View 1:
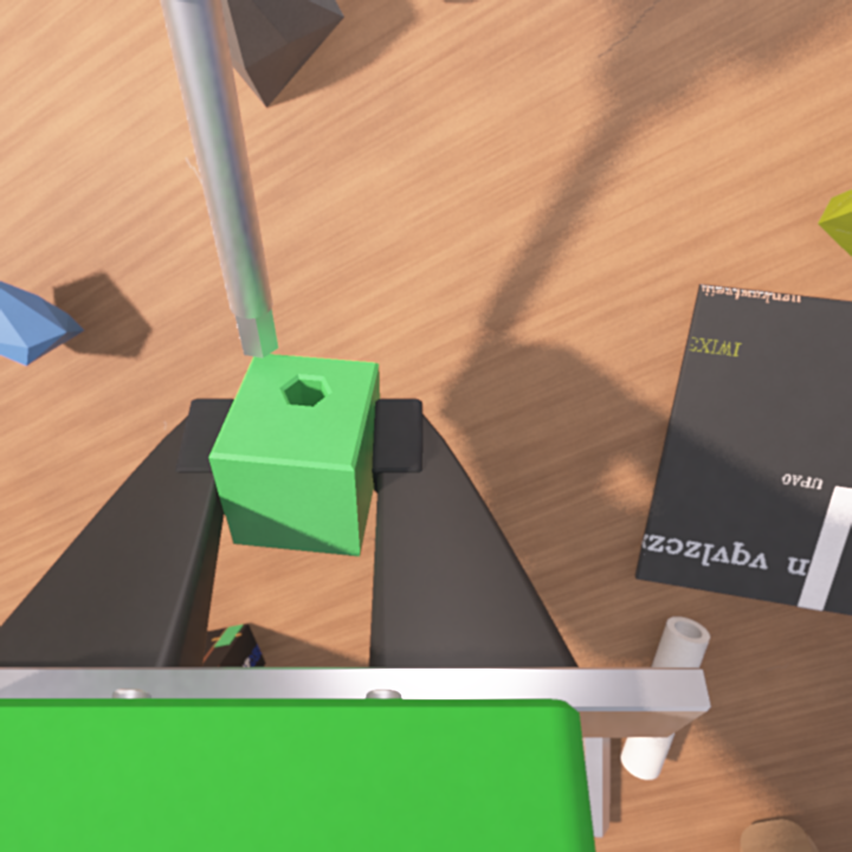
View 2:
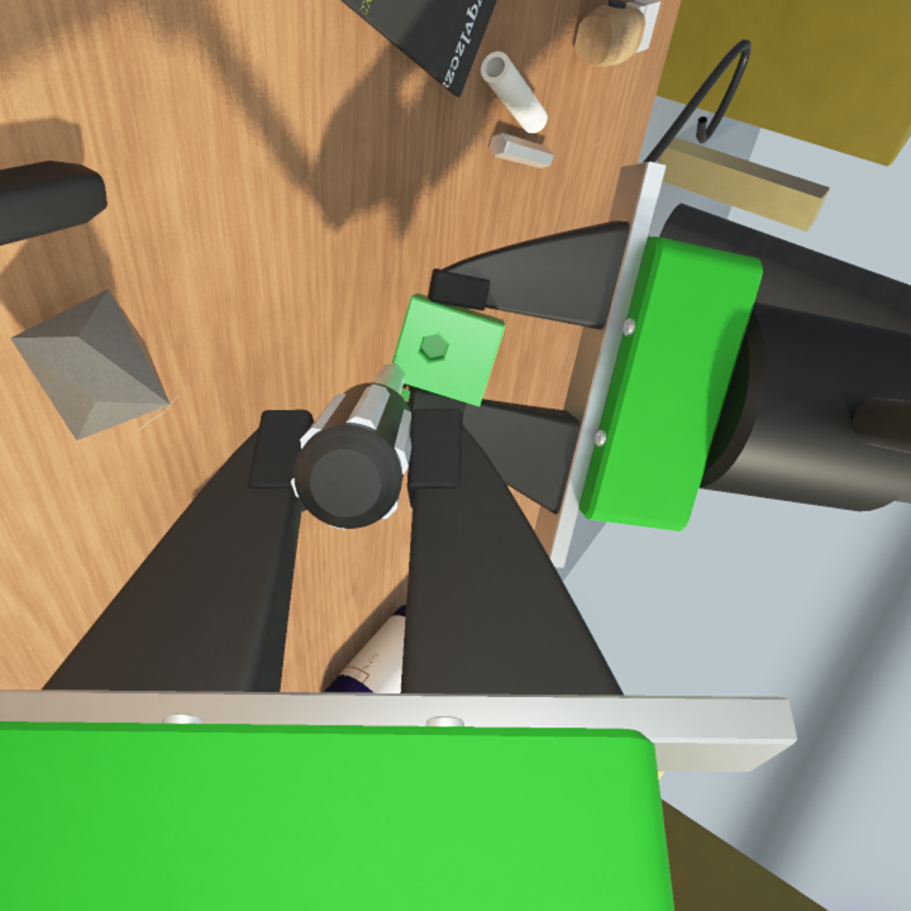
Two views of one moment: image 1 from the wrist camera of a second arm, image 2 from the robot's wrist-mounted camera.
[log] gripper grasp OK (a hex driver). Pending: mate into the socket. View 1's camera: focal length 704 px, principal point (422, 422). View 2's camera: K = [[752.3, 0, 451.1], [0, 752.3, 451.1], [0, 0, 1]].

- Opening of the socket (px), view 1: (305, 390)
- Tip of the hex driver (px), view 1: (260, 347)
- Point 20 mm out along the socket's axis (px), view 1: (294, 298)
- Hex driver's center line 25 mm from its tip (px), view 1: (237, 232)
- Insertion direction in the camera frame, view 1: [-0.02, 0.72, 0.70]
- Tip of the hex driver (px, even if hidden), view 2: (392, 374)
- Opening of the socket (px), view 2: (432, 347)
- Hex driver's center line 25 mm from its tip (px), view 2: (385, 390)
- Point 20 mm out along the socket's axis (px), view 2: (427, 355)
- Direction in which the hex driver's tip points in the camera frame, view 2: [-0.01, -0.25, 0.97]
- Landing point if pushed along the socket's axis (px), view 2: (393, 373)
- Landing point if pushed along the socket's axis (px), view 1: (261, 355)

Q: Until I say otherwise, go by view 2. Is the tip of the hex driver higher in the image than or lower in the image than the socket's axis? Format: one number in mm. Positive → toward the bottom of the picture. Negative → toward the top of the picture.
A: 7.6

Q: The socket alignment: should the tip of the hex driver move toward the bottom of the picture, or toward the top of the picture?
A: Up

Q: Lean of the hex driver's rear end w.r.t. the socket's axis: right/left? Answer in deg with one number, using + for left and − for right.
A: -3

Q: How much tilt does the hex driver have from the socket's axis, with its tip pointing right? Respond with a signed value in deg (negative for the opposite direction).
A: -3

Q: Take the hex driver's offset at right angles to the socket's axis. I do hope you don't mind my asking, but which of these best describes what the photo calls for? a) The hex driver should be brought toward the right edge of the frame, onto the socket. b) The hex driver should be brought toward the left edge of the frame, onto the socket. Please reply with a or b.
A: a

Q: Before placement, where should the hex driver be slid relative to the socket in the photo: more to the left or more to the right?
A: It should be slid more to the right.

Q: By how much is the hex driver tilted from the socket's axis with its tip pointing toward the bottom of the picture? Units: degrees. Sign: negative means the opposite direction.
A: -1

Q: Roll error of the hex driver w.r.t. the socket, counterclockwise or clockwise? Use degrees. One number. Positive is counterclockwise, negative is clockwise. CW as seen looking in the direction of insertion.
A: -5

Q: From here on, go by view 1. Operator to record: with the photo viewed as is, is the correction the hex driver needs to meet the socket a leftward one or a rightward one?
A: Rightward

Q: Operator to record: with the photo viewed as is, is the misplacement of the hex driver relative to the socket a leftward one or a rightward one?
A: Leftward

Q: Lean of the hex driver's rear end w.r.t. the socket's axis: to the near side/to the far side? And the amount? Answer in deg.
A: 3° to the near side

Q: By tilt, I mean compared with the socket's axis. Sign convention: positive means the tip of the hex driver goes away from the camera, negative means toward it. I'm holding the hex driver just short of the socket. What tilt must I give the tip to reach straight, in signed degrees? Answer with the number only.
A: -3
